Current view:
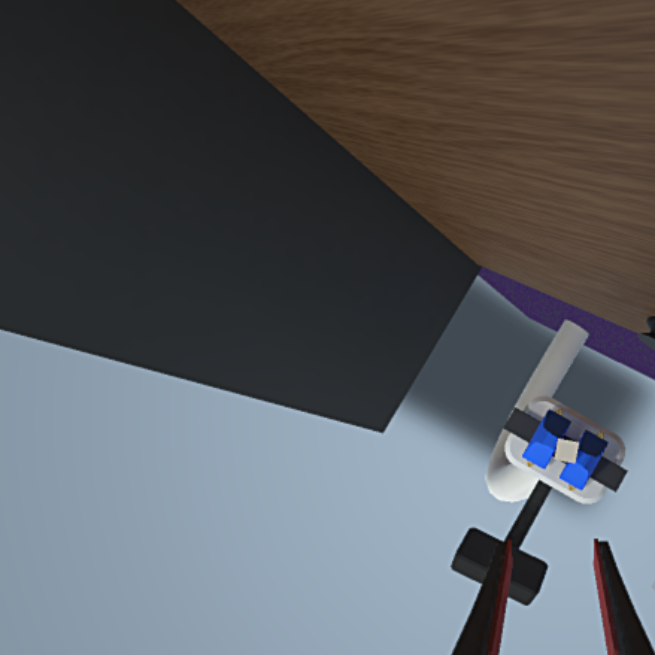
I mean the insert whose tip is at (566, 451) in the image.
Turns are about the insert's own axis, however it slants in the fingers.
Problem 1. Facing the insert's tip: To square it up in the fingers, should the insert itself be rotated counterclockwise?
no
